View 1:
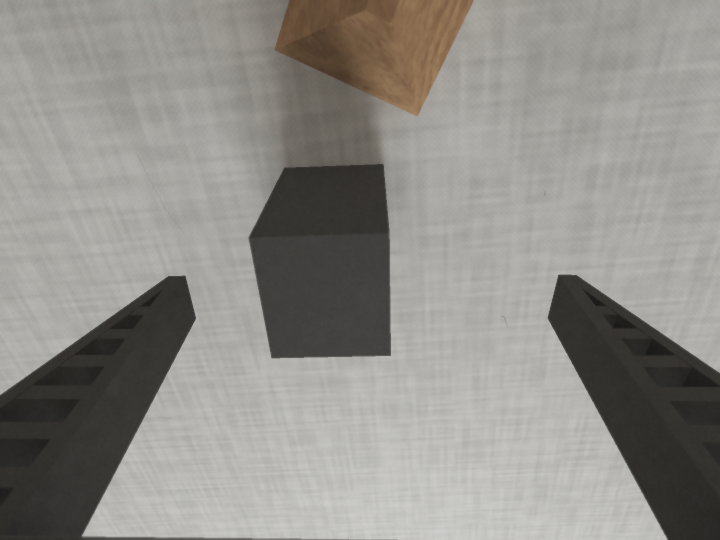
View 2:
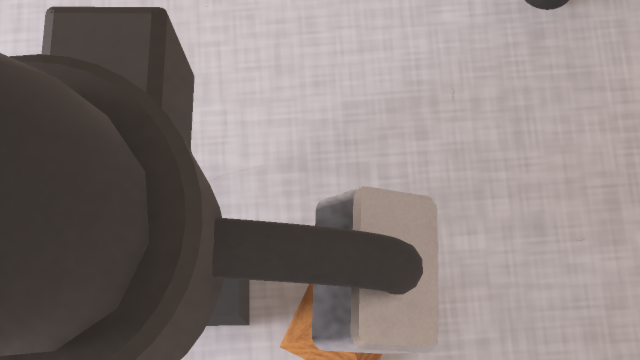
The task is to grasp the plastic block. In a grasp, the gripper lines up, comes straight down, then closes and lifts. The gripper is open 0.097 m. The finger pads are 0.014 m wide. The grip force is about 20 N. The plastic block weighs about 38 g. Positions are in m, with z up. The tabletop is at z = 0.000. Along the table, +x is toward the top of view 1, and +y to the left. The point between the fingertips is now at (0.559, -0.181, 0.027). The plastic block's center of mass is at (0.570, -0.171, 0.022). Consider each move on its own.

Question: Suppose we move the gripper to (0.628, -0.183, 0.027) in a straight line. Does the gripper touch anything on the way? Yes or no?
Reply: No

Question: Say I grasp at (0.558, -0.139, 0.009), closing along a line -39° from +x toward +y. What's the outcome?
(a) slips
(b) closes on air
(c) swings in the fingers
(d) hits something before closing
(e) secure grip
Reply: a

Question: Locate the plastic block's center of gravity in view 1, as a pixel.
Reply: (332, 252)

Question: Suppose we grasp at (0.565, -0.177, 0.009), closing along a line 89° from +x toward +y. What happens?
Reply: It's held firmly, and lifts cleanly.

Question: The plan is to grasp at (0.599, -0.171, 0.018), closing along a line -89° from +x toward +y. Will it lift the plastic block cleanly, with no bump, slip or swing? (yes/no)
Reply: no

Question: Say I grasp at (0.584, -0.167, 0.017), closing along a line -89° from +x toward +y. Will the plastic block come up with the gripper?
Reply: Yes.
